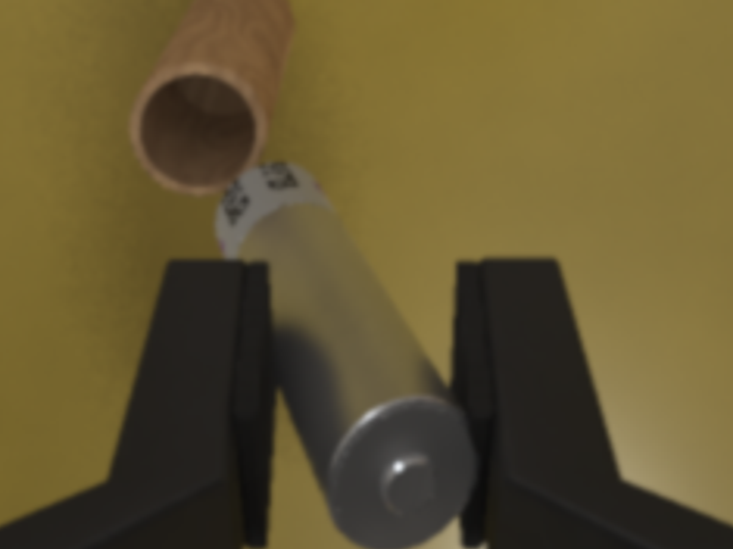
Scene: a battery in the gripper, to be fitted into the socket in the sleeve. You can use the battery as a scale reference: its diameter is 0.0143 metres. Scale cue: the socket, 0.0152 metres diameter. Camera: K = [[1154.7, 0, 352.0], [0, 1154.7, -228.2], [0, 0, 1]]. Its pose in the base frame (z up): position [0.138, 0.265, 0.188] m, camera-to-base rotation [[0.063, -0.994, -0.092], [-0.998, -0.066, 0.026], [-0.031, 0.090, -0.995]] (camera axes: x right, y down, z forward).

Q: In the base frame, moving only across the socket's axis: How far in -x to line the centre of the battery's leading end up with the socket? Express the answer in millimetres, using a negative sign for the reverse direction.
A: -9.5
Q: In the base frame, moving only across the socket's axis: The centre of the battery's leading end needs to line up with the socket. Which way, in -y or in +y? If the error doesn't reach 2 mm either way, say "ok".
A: +y
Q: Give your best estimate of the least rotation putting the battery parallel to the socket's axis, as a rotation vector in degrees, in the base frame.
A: [-19, -1, 0]
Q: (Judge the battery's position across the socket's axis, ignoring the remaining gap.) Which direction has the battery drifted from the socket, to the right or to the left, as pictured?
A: It has drifted to the right.
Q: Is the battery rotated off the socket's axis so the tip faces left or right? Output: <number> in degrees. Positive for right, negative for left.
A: -18.7
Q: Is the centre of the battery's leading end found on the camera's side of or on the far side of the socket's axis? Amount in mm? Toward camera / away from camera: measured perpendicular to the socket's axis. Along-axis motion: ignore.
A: 6.9 mm to the far side
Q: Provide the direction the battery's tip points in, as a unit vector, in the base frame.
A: [-0.01, 0.33, -0.94]
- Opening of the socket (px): [197, 130]
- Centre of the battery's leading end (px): [270, 215]
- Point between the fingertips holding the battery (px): [362, 327]
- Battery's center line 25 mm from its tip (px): [325, 321]
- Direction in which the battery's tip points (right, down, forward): [-0.30, -0.09, 0.95]
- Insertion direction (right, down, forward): [0.03, -0.09, 1.00]
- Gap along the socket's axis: 2.3 mm
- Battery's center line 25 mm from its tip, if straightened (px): [246, 326]
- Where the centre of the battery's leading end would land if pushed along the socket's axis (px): [272, 206]
